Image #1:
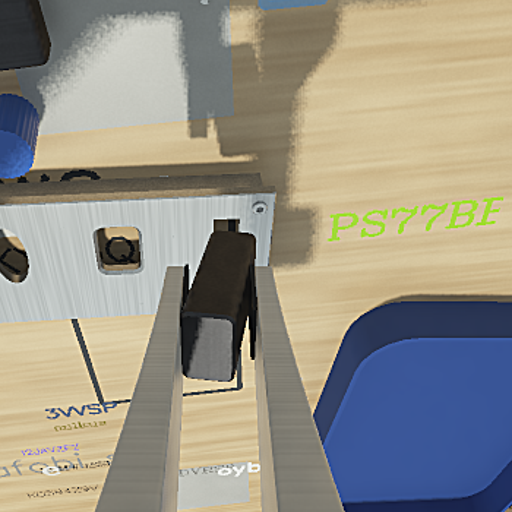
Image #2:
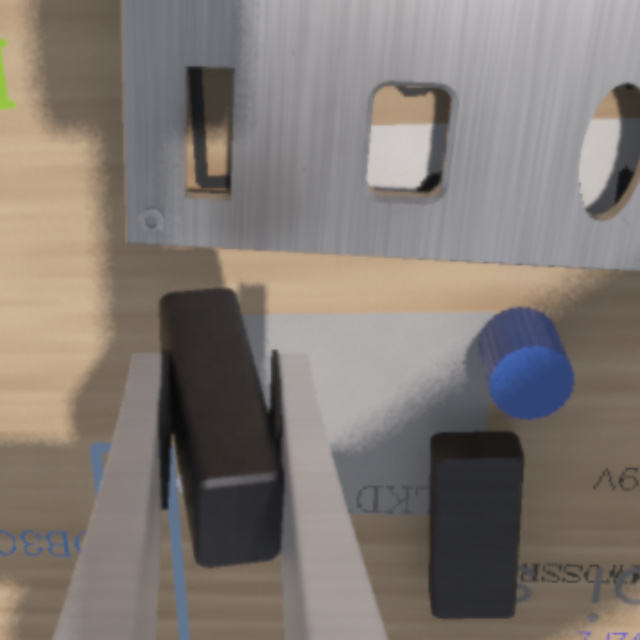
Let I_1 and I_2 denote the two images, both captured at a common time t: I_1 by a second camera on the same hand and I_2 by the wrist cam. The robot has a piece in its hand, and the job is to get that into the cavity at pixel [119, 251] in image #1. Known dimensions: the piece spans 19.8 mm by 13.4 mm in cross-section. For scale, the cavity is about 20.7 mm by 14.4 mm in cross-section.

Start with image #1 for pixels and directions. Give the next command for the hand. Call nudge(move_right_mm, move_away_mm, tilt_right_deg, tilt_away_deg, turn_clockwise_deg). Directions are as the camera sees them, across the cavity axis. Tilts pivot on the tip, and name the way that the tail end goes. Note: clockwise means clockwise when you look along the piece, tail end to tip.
nudge(-36.1, 24.9, 14, 16, 1)
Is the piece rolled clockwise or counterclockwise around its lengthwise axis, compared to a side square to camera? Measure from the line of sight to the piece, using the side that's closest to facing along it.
Counterclockwise
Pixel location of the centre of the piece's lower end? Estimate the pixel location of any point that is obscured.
(232, 260)
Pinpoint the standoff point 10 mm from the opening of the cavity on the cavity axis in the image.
(119, 271)
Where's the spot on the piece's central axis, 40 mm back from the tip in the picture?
(210, 338)
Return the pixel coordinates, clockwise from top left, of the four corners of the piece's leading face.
(213, 231), (254, 234), (251, 289), (212, 285)
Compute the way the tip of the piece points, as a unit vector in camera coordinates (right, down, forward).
[0.15, -0.53, 0.83]
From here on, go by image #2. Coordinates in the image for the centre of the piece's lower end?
(197, 332)
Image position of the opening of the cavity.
(408, 144)
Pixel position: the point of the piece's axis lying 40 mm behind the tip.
(235, 502)
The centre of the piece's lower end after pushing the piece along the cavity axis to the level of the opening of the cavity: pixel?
(217, 262)
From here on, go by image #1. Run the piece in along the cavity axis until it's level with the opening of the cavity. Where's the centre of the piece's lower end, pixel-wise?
(221, 189)
